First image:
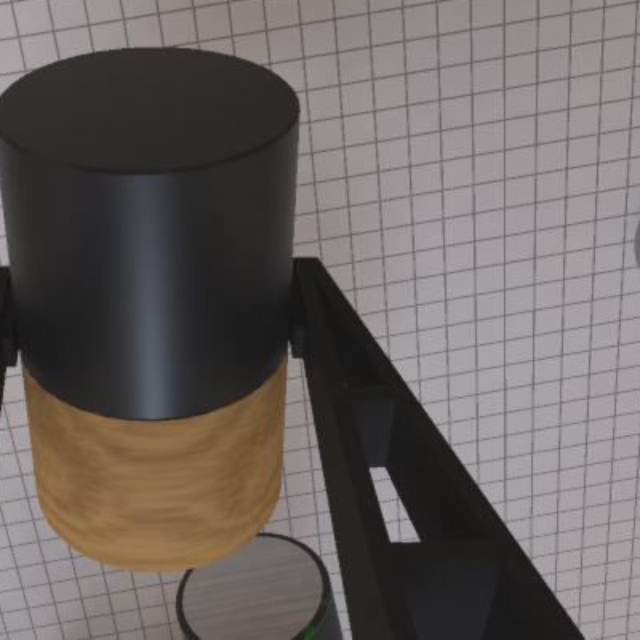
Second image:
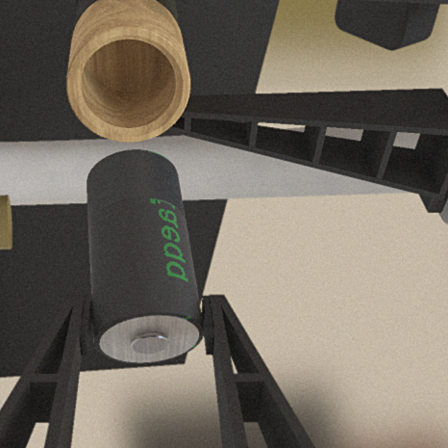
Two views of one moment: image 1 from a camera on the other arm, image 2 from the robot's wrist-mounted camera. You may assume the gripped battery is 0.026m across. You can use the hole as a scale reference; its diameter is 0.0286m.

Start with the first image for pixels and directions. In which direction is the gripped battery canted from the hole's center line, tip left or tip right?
Left
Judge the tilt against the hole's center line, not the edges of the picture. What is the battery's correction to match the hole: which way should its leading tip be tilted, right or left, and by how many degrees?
Right, 12 degrees
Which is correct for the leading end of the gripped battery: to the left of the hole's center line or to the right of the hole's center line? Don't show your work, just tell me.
Right
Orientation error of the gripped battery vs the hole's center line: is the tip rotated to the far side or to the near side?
Far side
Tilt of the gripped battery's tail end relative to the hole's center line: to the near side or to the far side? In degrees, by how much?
3 degrees to the near side
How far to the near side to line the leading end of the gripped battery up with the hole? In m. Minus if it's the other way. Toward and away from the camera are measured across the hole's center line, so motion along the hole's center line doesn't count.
0.0006
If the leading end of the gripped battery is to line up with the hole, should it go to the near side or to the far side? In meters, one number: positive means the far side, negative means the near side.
-0.0006
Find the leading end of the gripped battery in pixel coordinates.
(251, 591)
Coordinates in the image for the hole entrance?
(158, 474)
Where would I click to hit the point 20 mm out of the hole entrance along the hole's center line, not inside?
(161, 565)
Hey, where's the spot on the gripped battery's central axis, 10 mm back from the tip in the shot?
(263, 632)
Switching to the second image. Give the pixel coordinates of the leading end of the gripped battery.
(132, 181)
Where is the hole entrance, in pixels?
(128, 89)
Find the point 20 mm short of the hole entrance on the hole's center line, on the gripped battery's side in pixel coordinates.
(130, 123)
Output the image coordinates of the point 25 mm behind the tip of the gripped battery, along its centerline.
(140, 253)
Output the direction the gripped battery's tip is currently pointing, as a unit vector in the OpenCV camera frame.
[-0.10, -0.82, 0.57]
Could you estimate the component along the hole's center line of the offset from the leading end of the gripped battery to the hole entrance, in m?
0.0266
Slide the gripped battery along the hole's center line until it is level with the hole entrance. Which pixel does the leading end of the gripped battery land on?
(130, 132)
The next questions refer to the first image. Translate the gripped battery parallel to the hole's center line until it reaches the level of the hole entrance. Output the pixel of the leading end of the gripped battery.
(255, 472)
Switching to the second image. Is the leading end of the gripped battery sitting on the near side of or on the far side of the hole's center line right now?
Far side
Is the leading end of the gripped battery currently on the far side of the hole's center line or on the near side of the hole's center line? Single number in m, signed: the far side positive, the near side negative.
0.0147
